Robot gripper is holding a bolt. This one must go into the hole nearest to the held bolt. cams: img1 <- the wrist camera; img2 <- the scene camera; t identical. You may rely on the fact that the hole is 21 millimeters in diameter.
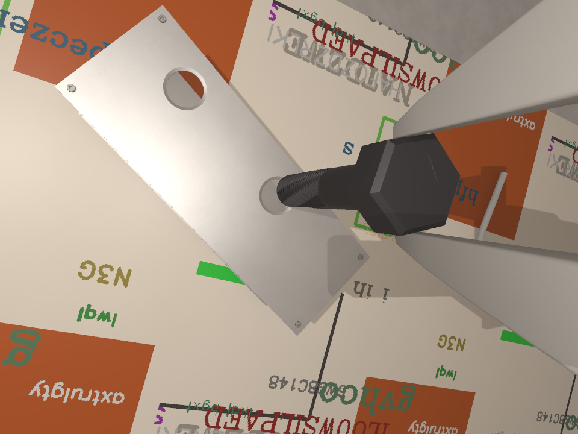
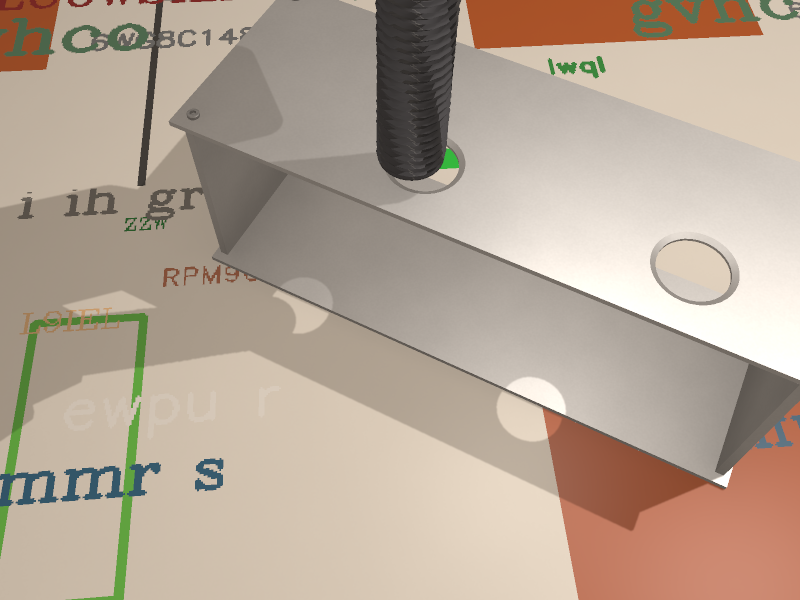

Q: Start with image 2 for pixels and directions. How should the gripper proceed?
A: Move the bolt 4.0 mm right and 5.3 mm farther from the camera. Then slide it straight in.
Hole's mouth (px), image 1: (277, 195)
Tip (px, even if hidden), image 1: (291, 190)
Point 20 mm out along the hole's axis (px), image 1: (288, 196)
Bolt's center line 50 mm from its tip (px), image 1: (325, 188)
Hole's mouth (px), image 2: (424, 161)
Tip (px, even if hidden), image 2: (410, 155)
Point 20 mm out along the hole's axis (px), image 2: (427, 114)
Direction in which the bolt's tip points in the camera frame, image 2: [-0.02, 0.51, 0.86]
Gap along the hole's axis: 8.5 mm
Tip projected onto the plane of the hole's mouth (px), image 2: (410, 174)
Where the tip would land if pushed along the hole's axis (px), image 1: (286, 190)
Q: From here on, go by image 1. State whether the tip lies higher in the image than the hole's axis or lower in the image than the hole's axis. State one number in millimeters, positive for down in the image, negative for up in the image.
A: -3.2
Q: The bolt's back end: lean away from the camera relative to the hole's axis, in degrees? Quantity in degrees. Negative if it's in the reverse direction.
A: 0
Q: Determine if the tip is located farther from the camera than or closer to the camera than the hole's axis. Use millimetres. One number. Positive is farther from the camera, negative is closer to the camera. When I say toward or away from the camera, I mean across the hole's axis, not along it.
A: 5.8
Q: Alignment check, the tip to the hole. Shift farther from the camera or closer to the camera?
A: Closer
